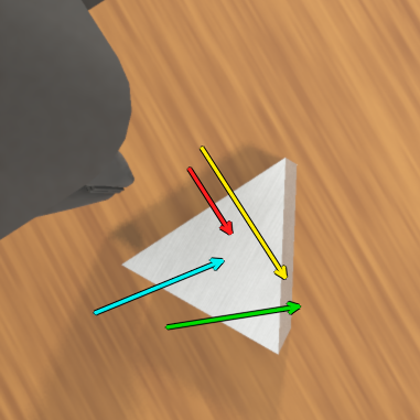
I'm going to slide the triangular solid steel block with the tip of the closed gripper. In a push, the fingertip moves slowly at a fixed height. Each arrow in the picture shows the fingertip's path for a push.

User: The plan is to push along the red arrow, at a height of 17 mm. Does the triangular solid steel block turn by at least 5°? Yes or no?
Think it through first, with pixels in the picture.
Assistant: The push goes from [189, 169] to [230, 232].
In the picture, it goes mostly down.
The center of mass is at [239, 252].
The push's line passes through the center of mass.
Pushing down, through the center of mass, slides it with almost no turn.
Answer: No
